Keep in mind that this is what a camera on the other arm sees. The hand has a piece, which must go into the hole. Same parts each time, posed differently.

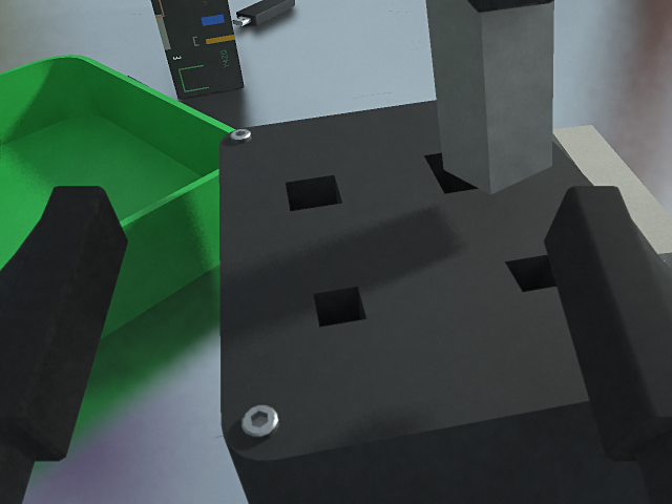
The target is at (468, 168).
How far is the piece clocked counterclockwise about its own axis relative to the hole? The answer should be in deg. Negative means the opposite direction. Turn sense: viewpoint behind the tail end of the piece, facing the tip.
+19
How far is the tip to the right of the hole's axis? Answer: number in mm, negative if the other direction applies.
+5.3

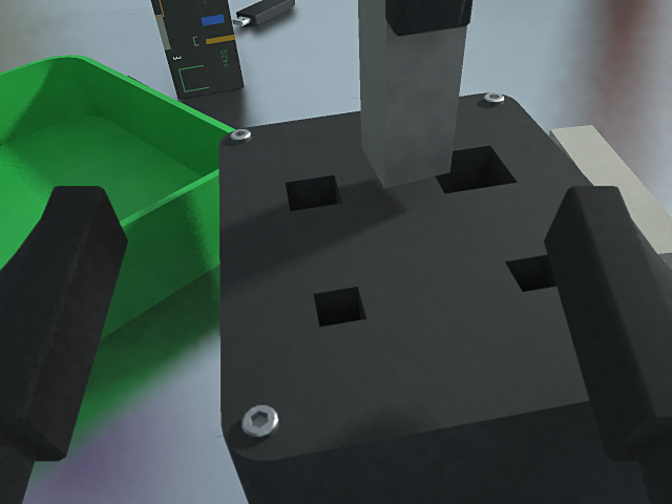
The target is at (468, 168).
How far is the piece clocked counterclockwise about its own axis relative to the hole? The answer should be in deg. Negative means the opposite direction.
+7
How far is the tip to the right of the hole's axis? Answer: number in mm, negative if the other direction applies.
-13.2
